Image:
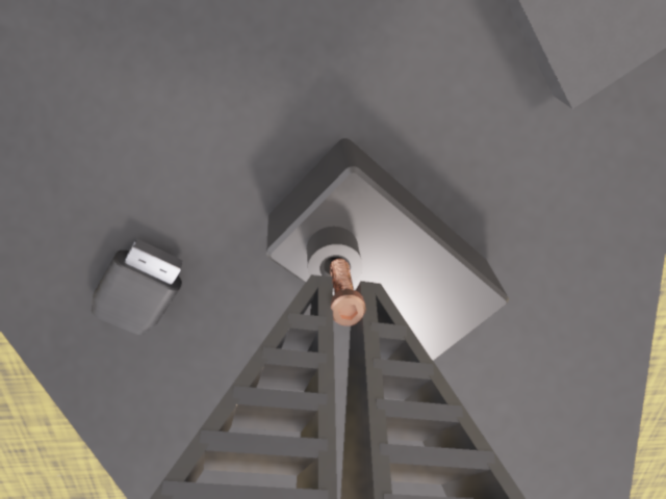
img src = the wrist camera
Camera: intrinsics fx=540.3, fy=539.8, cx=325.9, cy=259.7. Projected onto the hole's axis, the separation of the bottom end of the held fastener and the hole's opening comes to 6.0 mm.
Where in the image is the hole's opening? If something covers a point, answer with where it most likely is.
(335, 268)

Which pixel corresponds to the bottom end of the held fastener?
(339, 267)

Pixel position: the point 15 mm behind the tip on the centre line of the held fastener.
(344, 294)

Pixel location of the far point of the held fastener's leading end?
(340, 275)

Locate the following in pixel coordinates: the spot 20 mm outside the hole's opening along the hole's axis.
(342, 314)

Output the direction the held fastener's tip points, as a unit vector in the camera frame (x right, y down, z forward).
[-0.06, -0.41, 0.91]

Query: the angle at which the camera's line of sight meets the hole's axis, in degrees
34

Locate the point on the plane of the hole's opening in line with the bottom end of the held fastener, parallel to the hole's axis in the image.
(337, 254)

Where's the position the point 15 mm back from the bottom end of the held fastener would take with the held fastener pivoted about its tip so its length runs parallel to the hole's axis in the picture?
(345, 302)

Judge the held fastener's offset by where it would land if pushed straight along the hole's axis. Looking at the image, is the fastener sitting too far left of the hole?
No

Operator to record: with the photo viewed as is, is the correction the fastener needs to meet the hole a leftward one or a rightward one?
Leftward

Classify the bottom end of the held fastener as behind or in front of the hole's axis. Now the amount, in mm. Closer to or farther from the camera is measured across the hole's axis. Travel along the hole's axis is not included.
4 mm in front

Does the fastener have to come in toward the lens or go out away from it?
out

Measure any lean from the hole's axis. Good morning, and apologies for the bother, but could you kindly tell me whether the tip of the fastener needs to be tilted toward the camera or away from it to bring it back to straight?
Toward

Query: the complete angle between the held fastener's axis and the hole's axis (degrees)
9

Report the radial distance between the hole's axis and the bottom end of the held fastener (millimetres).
4
